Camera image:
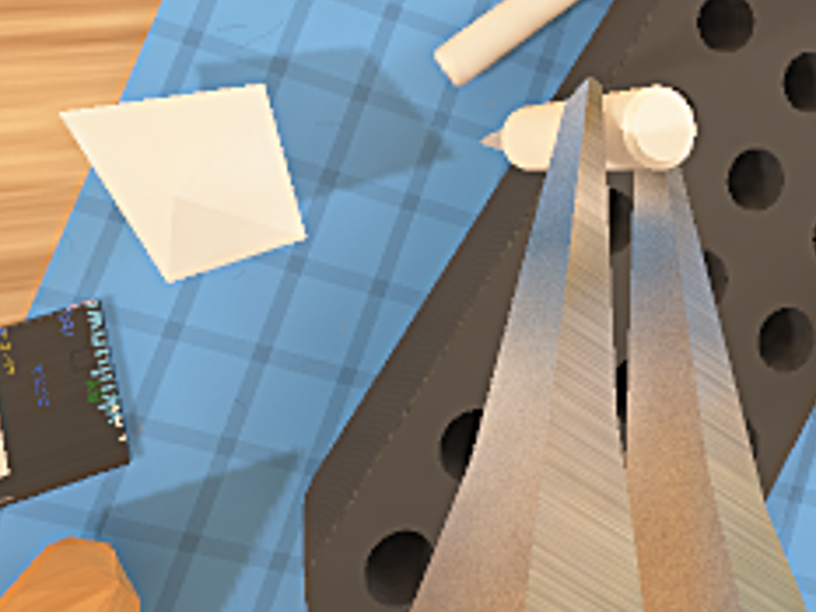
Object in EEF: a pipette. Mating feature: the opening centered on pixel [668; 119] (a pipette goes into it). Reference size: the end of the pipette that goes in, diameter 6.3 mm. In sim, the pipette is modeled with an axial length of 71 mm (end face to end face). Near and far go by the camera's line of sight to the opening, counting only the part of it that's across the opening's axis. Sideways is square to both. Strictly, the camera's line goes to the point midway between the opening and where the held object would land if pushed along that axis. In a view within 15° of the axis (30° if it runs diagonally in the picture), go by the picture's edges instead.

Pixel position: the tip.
(485,141)
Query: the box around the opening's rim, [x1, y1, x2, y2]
[638, 87, 697, 151]
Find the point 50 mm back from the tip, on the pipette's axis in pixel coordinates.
(593,132)
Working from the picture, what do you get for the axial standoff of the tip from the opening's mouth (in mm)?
11.8 mm
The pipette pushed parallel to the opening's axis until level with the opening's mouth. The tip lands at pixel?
(473,130)
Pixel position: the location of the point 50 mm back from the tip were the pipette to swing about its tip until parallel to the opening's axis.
(554,206)
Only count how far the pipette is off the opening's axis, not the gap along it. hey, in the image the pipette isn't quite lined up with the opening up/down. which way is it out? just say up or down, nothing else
down
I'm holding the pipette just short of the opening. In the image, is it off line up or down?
down
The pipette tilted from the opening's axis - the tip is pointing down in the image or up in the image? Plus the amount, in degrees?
down, 12.6°
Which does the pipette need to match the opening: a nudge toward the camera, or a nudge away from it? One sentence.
It needs a nudge away from the camera.
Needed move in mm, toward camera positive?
-34.1 mm
